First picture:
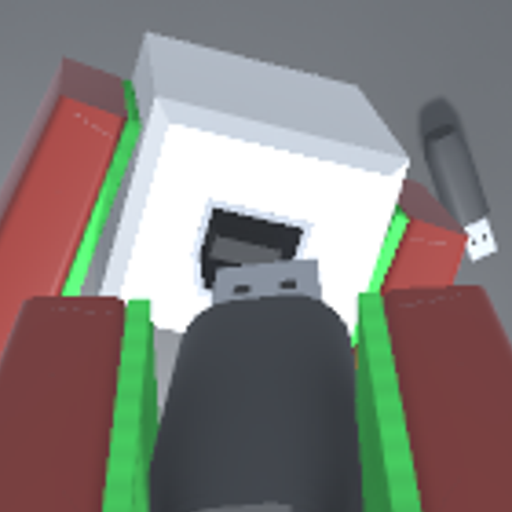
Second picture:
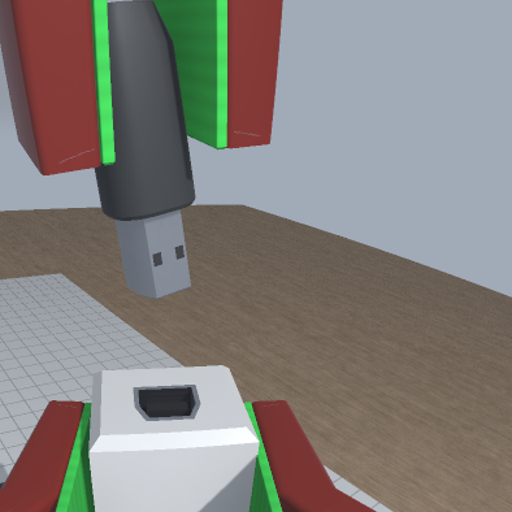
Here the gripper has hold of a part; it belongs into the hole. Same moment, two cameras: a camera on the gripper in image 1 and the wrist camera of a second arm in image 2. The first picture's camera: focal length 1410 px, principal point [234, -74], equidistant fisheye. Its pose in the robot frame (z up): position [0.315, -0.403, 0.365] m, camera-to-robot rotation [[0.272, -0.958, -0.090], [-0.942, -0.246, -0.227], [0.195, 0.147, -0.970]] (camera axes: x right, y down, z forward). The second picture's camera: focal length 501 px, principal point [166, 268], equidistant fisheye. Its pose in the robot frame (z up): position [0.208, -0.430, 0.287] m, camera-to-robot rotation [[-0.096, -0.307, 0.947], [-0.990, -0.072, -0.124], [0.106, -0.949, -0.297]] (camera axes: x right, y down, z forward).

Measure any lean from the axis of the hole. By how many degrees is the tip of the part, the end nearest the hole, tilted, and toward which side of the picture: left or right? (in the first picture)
7.9° to the right
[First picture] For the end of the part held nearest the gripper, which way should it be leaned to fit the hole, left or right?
right
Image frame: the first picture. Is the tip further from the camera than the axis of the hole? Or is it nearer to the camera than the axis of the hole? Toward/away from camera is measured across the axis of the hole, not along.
nearer
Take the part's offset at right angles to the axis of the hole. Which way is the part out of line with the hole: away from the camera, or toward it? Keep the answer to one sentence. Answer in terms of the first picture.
It is out of line toward the camera.
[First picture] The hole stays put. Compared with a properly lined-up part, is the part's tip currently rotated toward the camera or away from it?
The tip is rotated 3.9° away from the camera.
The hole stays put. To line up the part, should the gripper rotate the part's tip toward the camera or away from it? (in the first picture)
Rotate the tip 3.9° toward the camera.
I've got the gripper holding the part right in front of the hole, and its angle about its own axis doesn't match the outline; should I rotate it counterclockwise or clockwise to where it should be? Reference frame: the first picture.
Rotate it 23.8° clockwise.
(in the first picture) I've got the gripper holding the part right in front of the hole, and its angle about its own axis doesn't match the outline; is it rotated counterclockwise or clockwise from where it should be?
It's rotated 23.8° counterclockwise from where it should be.
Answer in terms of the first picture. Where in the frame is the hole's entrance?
[246, 257]
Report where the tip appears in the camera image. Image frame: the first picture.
[273, 304]
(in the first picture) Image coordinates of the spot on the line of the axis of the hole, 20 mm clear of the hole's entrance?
[272, 346]
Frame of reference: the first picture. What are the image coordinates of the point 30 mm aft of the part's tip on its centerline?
[257, 482]
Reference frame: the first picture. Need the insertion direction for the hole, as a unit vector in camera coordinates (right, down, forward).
[-0.09, -0.13, 0.99]
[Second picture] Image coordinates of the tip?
[162, 286]
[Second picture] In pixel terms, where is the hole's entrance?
[167, 402]
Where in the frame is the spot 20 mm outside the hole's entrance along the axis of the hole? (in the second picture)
[168, 283]
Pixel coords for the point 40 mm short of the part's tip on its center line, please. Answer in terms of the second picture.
[117, 7]
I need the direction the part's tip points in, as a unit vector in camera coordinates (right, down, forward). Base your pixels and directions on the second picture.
[0.15, 0.93, 0.34]
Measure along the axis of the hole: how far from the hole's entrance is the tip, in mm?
18.3 mm
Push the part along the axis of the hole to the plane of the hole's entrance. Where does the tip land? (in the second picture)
[161, 392]
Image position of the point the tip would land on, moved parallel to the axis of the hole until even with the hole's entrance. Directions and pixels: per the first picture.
[249, 227]
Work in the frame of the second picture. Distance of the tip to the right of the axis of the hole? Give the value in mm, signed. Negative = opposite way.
-0.9
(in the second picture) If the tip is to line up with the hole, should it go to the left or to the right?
right
